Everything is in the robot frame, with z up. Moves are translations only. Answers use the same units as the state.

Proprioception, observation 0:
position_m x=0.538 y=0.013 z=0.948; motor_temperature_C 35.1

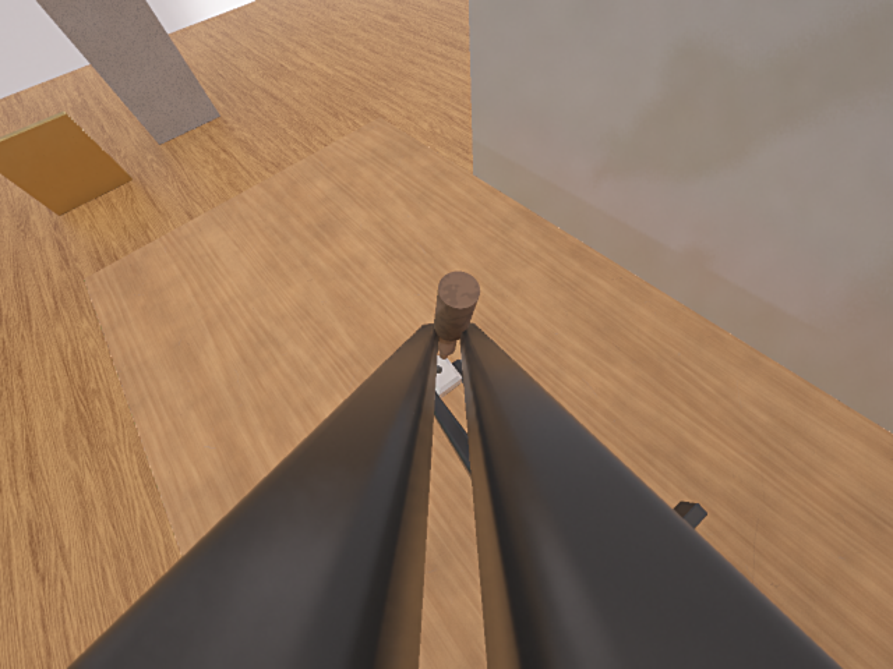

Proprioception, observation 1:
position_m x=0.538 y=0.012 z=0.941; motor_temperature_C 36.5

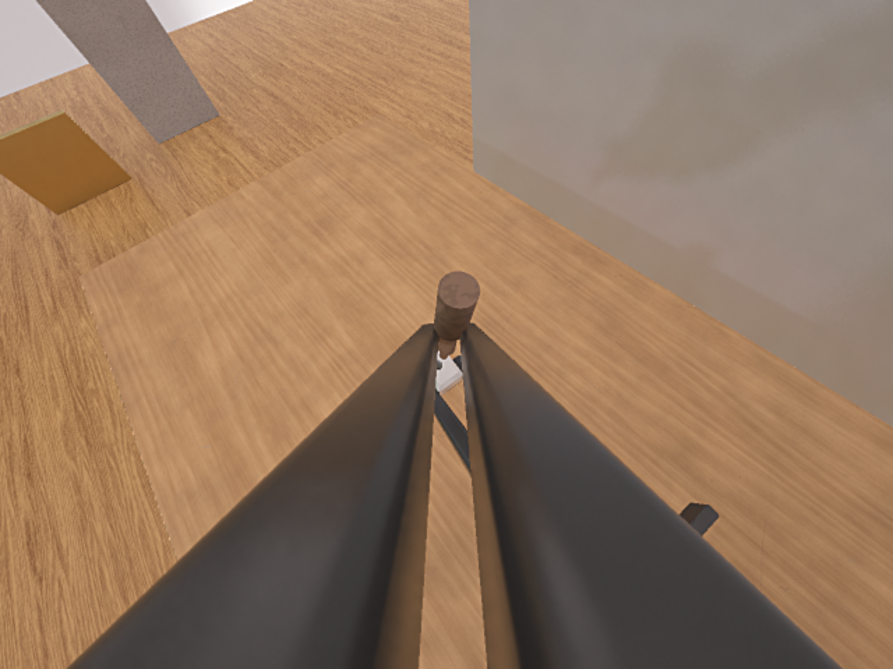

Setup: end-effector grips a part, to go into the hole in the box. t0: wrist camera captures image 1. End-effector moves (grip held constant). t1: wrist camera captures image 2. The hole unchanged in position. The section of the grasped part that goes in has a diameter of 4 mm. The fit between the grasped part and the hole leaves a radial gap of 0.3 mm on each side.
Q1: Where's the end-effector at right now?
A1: x=0.538 y=0.012 z=0.941

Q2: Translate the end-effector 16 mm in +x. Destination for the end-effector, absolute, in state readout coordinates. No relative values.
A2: x=0.554 y=0.012 z=0.941
